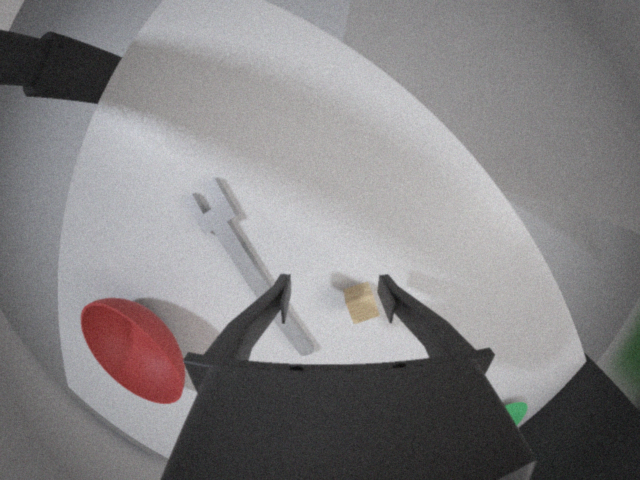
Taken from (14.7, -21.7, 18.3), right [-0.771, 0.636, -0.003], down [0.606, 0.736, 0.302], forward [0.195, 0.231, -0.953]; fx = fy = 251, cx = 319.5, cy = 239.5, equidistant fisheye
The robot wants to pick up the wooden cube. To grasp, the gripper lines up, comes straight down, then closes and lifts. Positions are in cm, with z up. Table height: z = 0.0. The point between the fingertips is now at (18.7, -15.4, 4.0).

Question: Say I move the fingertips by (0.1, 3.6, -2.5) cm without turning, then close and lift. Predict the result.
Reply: It's held firmly, and lifts cleanly.

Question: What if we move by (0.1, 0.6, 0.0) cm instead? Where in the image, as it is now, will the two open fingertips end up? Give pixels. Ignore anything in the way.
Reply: (296, 290) and (381, 290)

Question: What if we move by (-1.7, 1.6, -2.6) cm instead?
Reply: (326, 268) and (399, 268)

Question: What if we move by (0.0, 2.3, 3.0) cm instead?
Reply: (313, 334) and (408, 331)

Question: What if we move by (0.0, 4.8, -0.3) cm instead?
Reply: (336, 325) and (410, 322)

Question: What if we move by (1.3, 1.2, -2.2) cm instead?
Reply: (292, 290) and (366, 290)

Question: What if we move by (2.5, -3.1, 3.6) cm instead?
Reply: (211, 298) and (316, 303)
